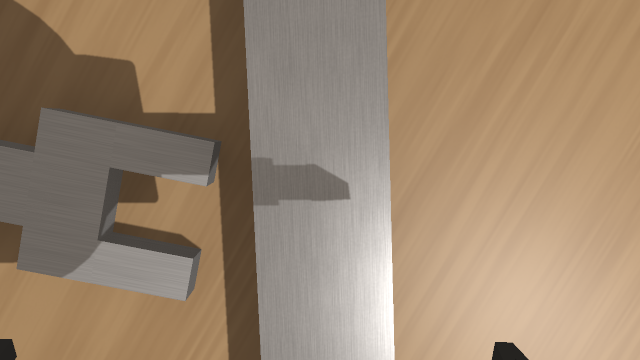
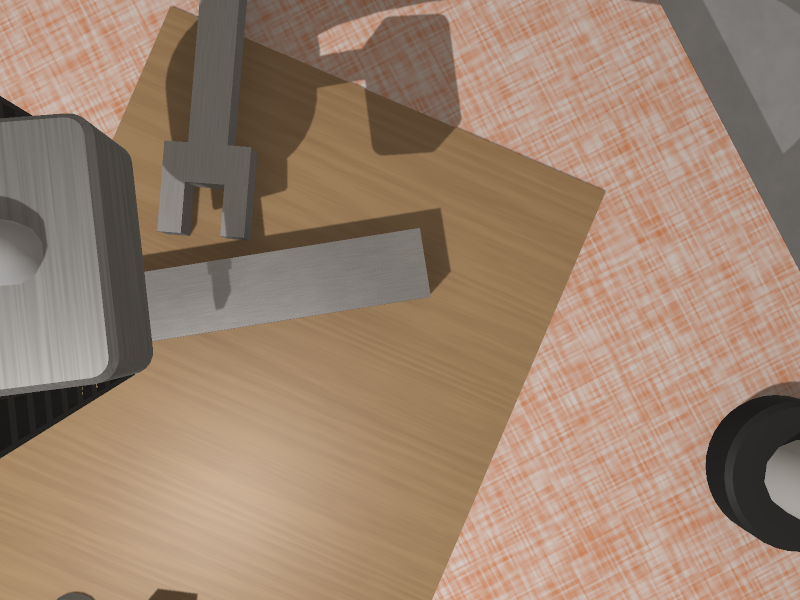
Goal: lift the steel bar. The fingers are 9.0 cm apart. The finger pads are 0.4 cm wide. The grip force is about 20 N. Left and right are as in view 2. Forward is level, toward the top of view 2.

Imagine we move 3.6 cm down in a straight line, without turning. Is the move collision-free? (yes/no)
yes
